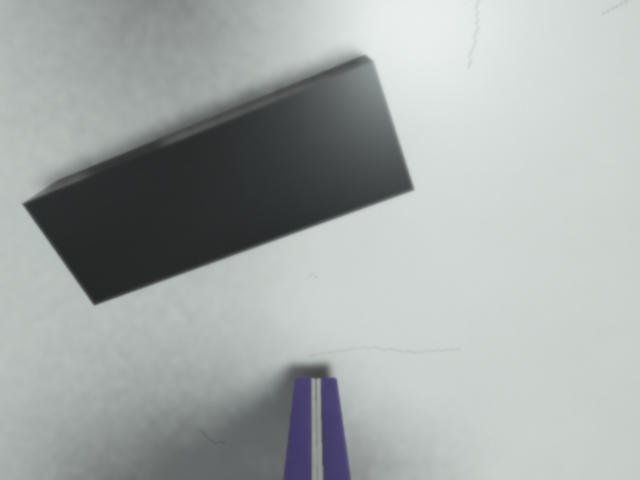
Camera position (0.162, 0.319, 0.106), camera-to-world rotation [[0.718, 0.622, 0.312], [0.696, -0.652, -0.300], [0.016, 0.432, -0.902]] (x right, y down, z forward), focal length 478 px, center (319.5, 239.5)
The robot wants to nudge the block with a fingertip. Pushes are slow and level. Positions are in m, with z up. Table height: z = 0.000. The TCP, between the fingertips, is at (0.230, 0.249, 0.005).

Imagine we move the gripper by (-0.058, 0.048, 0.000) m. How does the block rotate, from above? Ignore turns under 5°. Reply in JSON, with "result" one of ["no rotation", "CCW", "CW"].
{"result": "CCW"}
